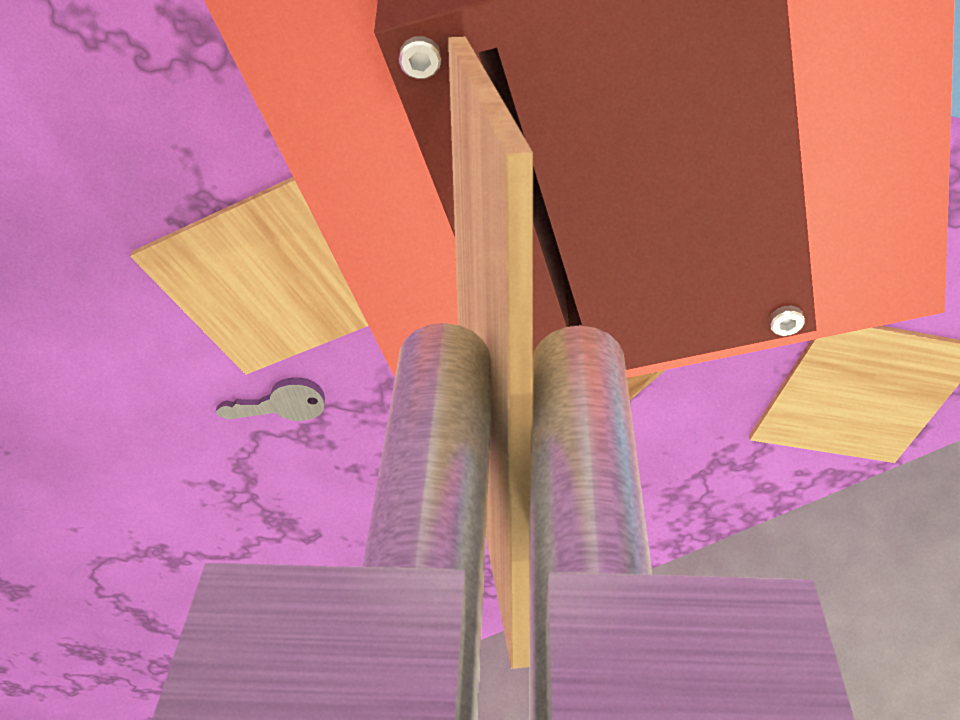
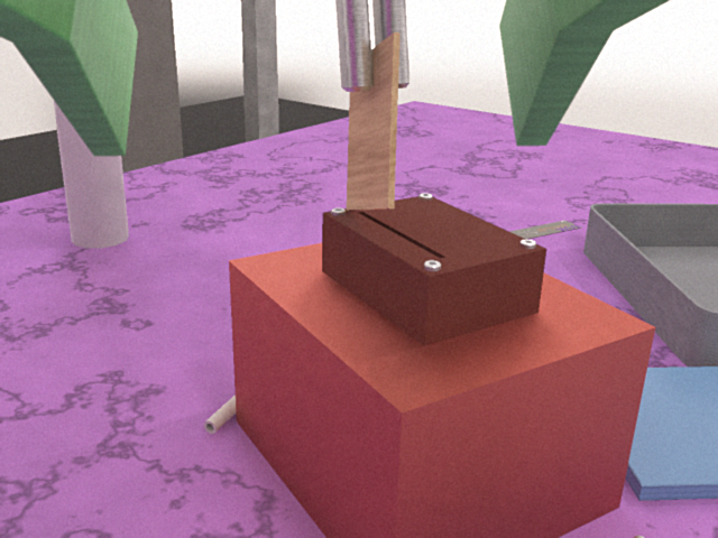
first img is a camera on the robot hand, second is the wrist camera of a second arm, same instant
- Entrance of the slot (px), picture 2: [398, 233]
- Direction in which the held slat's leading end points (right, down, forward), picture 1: [-0.11, -0.44, 0.89]
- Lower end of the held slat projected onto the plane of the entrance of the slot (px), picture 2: [367, 232]
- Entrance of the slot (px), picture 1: [538, 210]

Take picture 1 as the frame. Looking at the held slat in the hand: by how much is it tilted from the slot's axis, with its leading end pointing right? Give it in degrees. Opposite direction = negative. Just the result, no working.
-6
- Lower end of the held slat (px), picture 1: [462, 235]
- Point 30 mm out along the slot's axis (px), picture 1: [548, 330]

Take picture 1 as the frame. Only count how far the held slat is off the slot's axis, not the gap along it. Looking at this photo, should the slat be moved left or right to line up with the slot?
It should be moved right.

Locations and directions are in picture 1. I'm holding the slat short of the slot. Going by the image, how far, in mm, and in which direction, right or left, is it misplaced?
13 mm, left
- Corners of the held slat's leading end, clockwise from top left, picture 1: [448, 38], [465, 37], [475, 403], [460, 404]

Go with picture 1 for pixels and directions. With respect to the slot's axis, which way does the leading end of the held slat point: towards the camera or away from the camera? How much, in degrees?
19 degrees away

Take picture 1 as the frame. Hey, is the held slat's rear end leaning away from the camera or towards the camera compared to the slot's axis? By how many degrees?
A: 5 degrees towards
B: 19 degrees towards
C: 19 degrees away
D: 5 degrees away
B
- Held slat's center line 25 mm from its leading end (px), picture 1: [479, 294]

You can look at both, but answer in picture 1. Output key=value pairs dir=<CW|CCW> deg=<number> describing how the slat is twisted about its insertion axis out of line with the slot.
dir=CW deg=16

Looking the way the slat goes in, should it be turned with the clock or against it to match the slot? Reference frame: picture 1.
Against it
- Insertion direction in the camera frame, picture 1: [-0.01, -0.71, 0.71]
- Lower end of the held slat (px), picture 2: [367, 209]
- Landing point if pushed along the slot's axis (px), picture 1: [462, 197]
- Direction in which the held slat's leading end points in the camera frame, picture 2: [-0.03, 1.00, 0.06]

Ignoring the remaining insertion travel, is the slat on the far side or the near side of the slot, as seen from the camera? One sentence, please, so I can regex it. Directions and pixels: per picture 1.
It is on the near side.

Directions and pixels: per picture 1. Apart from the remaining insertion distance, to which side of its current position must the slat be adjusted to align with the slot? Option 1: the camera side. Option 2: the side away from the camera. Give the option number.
2
